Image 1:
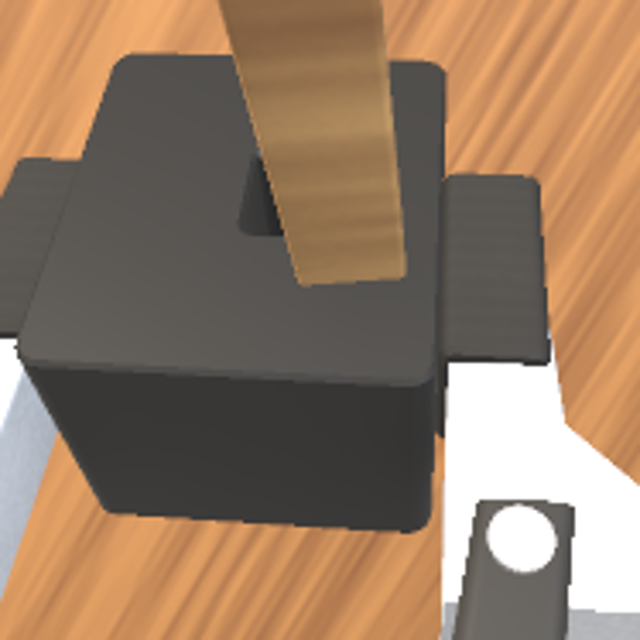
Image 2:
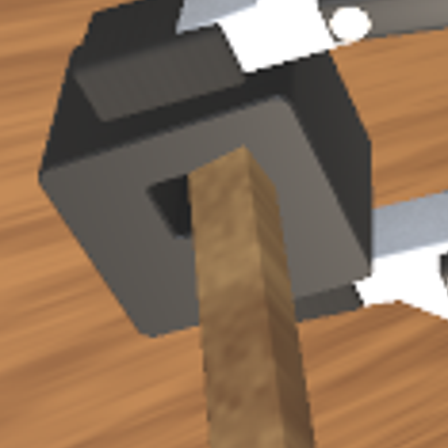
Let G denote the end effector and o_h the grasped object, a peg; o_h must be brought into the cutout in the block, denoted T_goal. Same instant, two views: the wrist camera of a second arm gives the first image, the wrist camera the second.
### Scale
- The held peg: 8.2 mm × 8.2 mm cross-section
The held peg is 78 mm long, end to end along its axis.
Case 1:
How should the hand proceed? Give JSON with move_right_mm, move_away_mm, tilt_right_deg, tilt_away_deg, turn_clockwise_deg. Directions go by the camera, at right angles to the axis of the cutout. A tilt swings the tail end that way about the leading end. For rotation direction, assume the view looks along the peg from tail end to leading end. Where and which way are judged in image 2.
{"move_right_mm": -4.4, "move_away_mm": 8.2, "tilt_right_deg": -7, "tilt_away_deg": 2, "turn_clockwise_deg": 6}
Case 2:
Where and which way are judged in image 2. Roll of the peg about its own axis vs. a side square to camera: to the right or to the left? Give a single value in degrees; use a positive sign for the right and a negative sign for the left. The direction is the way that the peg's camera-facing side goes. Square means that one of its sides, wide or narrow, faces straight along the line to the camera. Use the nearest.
-25.0
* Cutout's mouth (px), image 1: (302, 191)
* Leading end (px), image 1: (350, 234)
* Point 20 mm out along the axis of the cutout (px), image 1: (280, 12)
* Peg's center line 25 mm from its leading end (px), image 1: (309, 13)
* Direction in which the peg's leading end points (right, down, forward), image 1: [0.08, 0.57, 0.82]
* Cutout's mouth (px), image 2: (194, 204)
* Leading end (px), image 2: (232, 181)
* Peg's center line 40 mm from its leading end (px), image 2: (260, 419)
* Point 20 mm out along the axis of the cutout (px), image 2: (180, 311)
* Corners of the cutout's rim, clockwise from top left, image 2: (146, 188), (212, 168), (241, 220), (177, 239)
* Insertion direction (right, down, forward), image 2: [0.01, -0.66, 0.75]
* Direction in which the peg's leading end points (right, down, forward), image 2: [-0.12, -0.64, 0.76]
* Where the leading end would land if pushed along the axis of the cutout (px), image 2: (234, 159)
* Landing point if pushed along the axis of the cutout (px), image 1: (352, 269)
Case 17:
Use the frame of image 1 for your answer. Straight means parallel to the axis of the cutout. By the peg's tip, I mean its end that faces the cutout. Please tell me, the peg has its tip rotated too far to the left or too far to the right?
Too far to the right.
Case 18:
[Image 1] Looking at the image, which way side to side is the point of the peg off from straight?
Right
